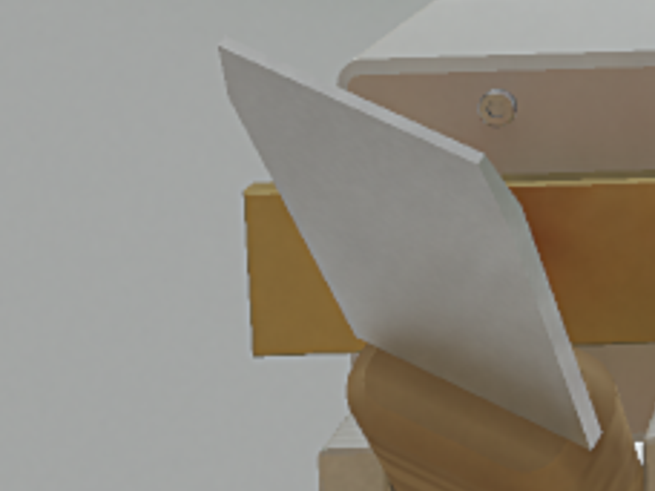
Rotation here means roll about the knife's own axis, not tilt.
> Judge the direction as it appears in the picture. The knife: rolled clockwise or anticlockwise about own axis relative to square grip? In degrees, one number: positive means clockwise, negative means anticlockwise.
+27.8
